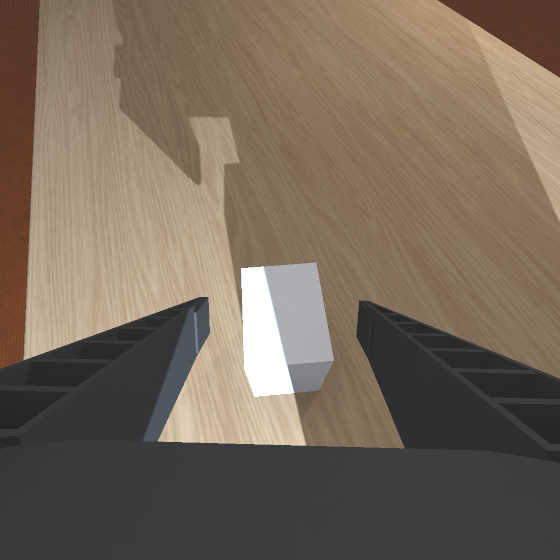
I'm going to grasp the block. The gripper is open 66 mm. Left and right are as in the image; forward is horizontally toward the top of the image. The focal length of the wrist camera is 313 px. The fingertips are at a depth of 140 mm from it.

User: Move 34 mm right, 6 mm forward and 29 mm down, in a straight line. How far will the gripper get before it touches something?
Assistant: About 19 mm

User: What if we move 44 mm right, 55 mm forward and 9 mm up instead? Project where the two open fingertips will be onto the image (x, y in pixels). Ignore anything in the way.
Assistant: (304, 209) and (433, 211)

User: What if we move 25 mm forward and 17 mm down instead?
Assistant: (220, 285) and (344, 288)

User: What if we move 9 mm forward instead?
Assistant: (212, 297) and (356, 300)

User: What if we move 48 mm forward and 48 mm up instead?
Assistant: (199, 154) and (367, 157)
